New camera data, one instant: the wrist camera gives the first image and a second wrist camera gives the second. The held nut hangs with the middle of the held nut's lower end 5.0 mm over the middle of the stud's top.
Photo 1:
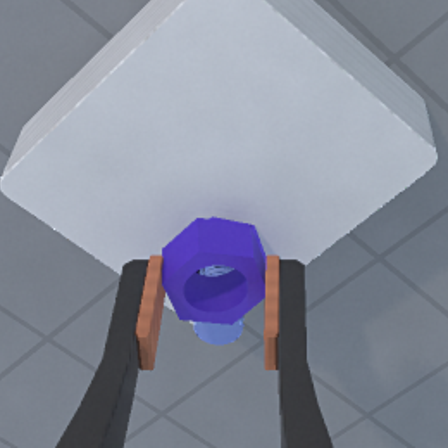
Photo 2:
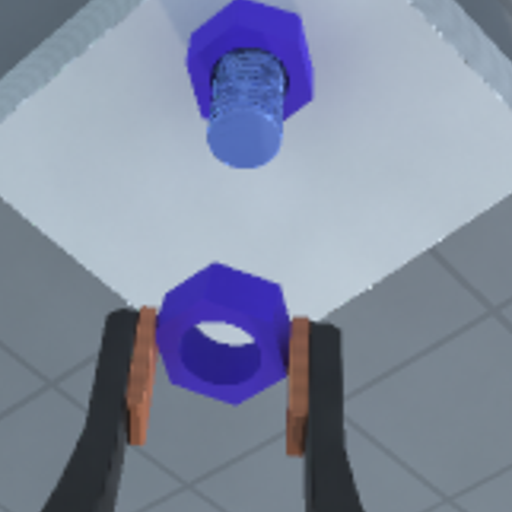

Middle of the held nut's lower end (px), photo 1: [213, 253]
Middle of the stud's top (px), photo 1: [218, 328]
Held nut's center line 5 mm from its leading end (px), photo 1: [215, 279]
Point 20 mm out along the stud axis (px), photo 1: [208, 438]
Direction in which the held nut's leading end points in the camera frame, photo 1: [-0.11, -0.51, 0.85]
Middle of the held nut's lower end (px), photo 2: [230, 314]
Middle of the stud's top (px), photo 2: [244, 140]
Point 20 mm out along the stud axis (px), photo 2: [233, 264]
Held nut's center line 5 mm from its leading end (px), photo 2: [222, 343]
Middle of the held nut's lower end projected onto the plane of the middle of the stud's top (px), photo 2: [233, 284]
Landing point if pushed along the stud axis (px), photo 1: [216, 229]
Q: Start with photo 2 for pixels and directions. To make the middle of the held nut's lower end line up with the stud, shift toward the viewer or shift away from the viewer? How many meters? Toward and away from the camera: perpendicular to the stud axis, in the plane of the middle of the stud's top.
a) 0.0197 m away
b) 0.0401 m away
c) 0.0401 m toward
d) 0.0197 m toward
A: d
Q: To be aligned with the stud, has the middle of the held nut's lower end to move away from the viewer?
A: No
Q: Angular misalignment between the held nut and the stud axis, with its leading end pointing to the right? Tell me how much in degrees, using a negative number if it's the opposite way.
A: 7
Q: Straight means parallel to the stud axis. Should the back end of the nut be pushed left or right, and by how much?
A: Right, 7°
